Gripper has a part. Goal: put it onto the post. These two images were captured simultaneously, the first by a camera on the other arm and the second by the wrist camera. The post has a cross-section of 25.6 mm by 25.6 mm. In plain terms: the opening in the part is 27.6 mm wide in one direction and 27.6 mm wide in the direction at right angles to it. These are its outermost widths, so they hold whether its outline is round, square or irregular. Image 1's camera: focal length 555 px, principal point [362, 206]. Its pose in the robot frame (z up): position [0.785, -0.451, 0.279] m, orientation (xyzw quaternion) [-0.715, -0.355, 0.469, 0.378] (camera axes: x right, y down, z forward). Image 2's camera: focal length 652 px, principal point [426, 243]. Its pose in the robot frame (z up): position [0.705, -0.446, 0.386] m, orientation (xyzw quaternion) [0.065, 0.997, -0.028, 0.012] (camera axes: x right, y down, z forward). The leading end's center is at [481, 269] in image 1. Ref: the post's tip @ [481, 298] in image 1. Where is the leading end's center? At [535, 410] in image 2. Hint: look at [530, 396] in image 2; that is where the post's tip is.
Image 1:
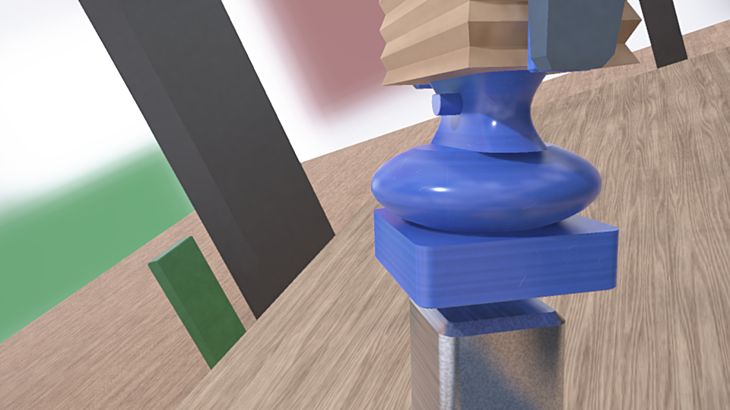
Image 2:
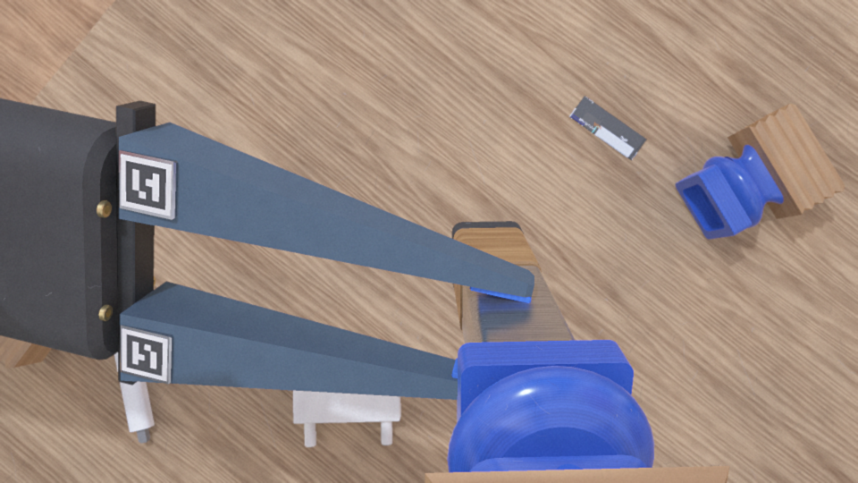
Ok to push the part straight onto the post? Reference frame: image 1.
Yes. It's lined up and straight, so slide it straight on.
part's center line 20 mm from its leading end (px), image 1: [481, 172]
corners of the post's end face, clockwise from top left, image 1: [416, 287], [507, 278], [557, 311], [450, 323]
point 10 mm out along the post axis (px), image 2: [538, 419]
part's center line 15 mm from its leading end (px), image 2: [547, 449]
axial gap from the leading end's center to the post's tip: 6.2 mm
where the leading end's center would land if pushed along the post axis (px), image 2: [530, 396]
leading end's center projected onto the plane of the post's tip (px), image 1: [481, 298]
